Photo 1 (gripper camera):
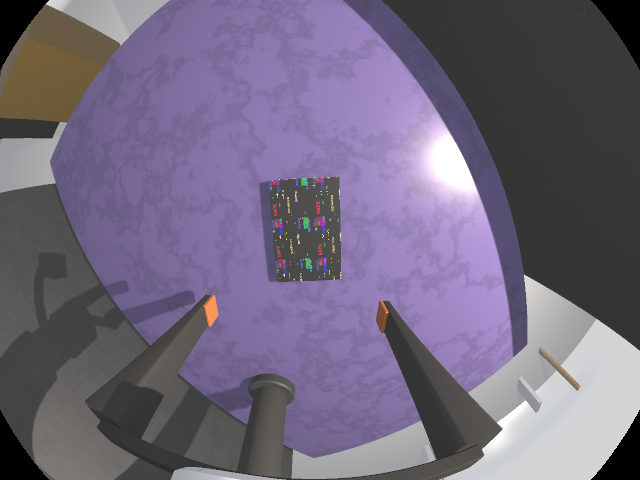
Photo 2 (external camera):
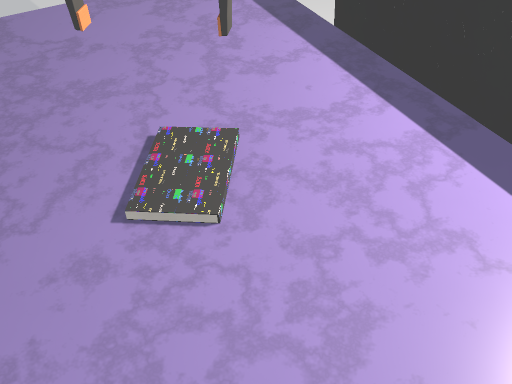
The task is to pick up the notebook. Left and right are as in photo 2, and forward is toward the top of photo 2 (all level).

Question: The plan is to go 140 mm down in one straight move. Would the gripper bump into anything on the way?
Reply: No.
